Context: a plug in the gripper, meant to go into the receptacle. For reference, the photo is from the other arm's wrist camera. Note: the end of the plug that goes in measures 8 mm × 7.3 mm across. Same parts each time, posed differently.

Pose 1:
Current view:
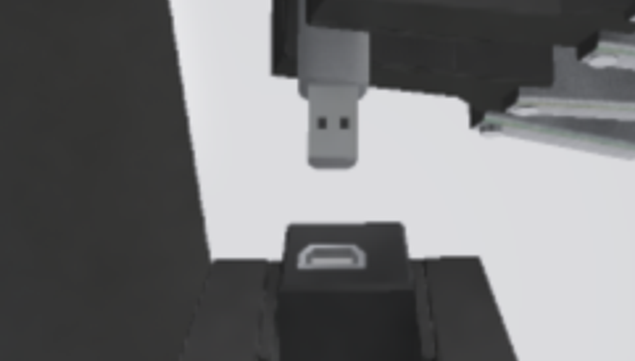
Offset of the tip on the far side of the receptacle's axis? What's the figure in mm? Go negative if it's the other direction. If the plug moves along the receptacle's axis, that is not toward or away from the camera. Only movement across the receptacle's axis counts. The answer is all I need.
-0.1
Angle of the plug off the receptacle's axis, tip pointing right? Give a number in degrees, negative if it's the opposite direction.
-1
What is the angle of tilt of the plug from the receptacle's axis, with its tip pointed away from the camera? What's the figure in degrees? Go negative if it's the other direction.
-32
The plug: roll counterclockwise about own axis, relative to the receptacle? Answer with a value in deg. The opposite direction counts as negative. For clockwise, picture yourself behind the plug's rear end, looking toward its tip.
2
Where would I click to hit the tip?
(332, 164)
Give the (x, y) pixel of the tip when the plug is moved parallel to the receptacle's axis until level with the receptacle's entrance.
(333, 256)
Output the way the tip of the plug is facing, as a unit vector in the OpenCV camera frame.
[-0.02, 0.99, -0.14]
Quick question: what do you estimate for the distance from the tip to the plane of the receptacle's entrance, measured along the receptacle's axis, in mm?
15.9

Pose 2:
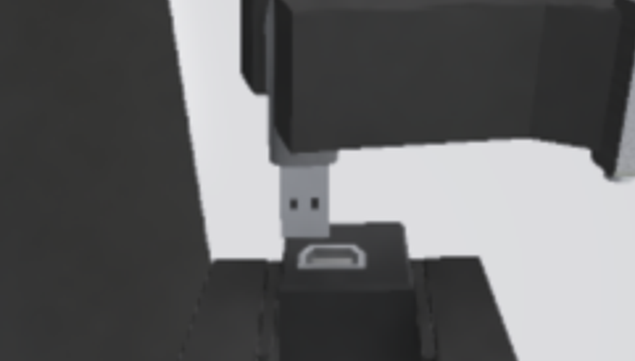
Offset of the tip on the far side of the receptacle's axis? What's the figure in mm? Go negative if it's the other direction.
1.0
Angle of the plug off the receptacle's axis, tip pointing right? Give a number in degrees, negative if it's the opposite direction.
0
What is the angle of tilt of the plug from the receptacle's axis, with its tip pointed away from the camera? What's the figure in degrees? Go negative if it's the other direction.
-8
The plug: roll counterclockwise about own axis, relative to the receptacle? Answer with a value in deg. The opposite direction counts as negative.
3
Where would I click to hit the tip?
(304, 233)
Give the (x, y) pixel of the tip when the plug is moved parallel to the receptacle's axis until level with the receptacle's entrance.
(305, 254)
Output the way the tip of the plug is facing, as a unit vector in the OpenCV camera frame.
[0.02, 0.96, 0.27]
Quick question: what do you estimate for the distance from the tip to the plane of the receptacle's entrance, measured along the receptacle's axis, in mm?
3.8

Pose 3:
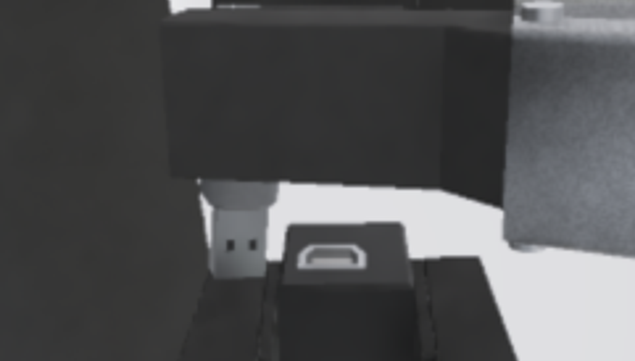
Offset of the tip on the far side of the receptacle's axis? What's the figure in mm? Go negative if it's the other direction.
-9.2
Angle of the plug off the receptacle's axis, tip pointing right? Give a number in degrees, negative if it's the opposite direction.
-5
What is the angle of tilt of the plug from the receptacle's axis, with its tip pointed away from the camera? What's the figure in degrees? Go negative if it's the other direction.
2
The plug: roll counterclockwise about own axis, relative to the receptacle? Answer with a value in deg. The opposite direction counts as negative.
17
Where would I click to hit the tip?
(235, 269)
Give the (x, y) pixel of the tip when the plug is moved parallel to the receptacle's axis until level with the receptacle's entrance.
(235, 281)
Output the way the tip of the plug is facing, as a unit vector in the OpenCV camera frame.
[-0.06, 0.90, 0.43]
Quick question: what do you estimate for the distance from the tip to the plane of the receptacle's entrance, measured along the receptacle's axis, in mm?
2.0

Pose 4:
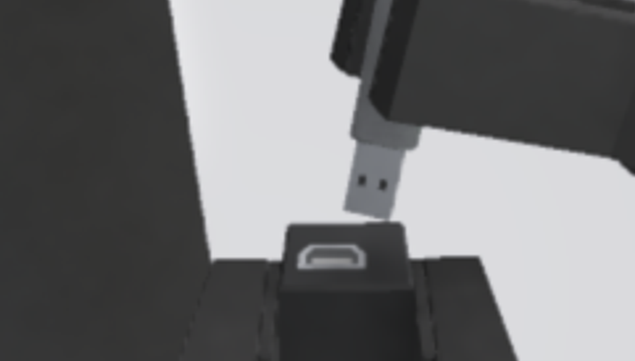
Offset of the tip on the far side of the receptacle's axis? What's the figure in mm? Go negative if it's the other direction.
6.3
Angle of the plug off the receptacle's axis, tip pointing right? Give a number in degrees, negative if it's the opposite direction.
-12
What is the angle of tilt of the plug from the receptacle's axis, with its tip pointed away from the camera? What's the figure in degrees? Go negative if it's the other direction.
-9
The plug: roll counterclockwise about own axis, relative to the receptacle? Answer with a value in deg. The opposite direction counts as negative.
-10
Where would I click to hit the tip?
(368, 213)
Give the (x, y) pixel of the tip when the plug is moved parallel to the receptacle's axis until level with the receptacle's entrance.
(368, 242)
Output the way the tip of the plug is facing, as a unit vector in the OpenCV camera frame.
[-0.18, 0.95, 0.26]
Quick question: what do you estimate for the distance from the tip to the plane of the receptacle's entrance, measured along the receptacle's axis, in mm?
5.3

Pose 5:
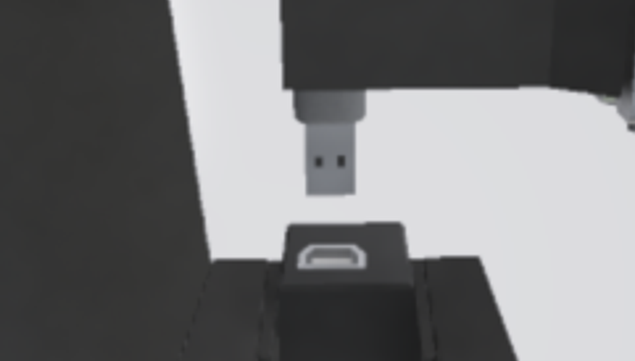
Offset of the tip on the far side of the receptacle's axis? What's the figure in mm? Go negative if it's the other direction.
0.0
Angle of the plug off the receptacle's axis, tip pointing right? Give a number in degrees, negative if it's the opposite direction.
0
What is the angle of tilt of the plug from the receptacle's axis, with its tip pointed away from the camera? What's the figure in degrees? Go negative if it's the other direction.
0
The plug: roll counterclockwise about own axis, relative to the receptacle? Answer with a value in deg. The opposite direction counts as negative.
0
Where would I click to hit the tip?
(330, 189)
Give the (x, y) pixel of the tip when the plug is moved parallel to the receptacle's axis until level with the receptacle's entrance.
(331, 256)
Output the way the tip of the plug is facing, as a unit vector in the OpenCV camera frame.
[0.04, 0.92, 0.40]
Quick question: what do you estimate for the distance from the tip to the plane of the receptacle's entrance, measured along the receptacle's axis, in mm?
11.7
